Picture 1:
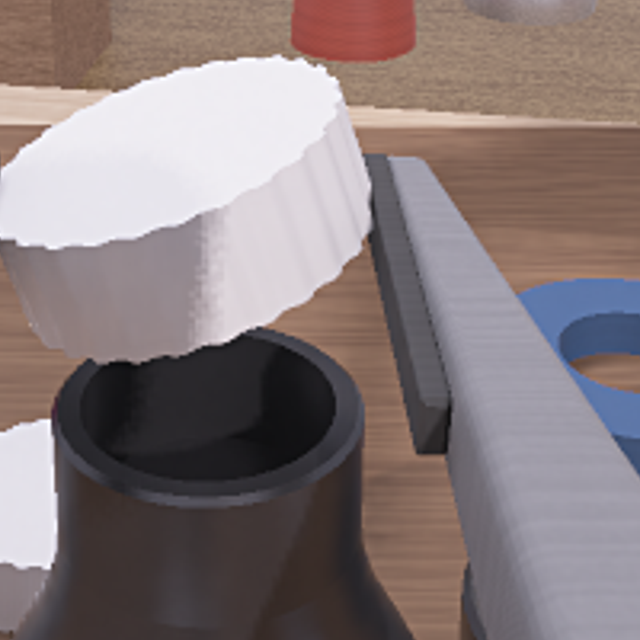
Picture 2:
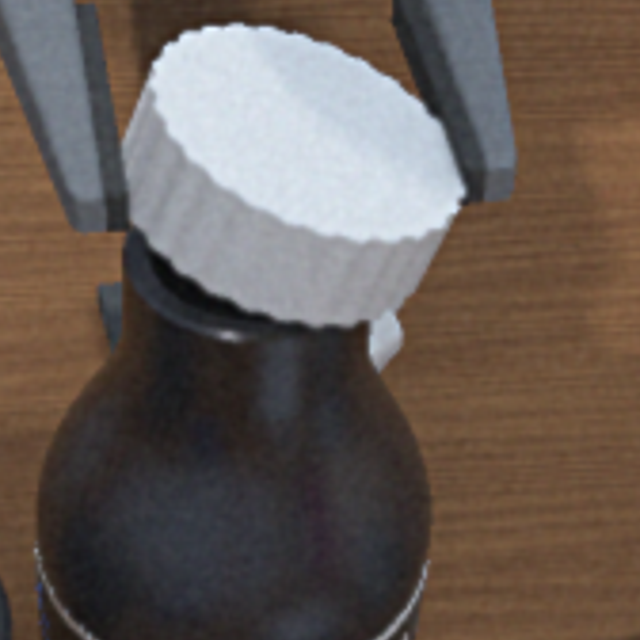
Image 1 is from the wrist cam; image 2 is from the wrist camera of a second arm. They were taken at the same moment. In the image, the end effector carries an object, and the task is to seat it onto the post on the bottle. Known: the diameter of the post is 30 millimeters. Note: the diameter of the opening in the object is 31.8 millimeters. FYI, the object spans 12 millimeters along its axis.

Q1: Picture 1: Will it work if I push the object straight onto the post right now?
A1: Not yet. Swing the object's top 18° right, pivoting on its leading end. Shift the object 7.7 mm closer to the camera. Then slide it straight on.
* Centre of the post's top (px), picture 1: (208, 400)
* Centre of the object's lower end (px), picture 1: (200, 249)
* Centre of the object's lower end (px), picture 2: (271, 212)
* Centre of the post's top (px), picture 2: (251, 248)
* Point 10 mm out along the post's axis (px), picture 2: (256, 182)
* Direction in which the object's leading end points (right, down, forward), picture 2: [-0.38, 0.71, 0.59]
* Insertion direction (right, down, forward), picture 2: [-0.09, 0.72, 0.69]
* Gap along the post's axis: 12.1 mm
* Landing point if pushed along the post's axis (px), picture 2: (266, 293)
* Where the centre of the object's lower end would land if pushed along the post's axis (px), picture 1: (202, 356)

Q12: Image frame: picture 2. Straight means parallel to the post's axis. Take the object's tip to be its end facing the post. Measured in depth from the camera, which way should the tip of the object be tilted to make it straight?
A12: Away from the camera

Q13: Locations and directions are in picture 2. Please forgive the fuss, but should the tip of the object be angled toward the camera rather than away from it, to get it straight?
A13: No
